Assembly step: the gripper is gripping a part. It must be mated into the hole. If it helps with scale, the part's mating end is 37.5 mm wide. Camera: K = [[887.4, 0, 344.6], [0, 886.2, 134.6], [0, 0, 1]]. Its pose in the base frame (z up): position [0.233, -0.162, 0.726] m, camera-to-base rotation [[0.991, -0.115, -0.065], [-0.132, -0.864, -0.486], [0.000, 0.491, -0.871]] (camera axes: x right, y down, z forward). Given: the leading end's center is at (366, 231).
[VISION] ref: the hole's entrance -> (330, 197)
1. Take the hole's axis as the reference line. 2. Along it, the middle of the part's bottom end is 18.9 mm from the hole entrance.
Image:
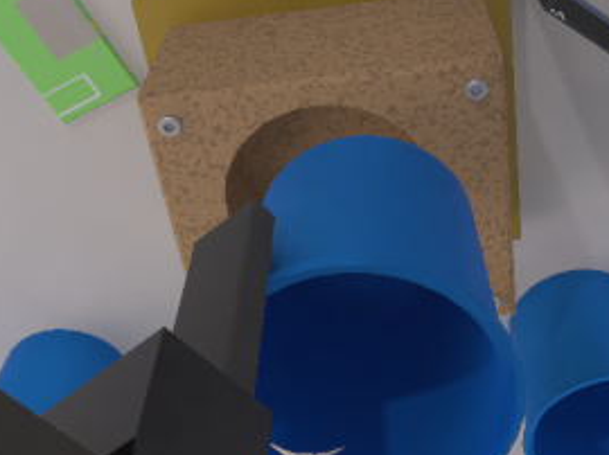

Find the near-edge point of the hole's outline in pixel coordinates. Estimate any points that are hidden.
(328, 105)
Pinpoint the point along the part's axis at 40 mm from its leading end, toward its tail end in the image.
(359, 390)
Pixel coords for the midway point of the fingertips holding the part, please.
(345, 325)
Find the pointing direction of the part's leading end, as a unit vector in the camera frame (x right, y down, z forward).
[0.05, -0.44, 0.90]
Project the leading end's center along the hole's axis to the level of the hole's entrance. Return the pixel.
(364, 174)
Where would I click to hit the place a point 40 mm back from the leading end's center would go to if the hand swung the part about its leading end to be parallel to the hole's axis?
(372, 403)
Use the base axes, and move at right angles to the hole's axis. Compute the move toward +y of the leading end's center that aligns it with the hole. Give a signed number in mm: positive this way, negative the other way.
-5
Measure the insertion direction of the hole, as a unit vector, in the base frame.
[0.00, 0.00, -1.00]
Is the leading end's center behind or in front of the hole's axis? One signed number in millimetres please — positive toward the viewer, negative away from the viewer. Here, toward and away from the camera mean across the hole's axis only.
5
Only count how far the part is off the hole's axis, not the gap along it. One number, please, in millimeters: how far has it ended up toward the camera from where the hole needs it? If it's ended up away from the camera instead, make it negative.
+5 mm
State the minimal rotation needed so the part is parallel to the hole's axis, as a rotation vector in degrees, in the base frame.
[4, 2, 0]
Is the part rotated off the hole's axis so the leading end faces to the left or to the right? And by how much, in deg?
Right, 3°
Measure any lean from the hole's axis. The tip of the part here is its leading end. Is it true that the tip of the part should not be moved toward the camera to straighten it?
No
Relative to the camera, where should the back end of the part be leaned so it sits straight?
Away from the camera
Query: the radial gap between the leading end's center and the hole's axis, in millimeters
9 mm
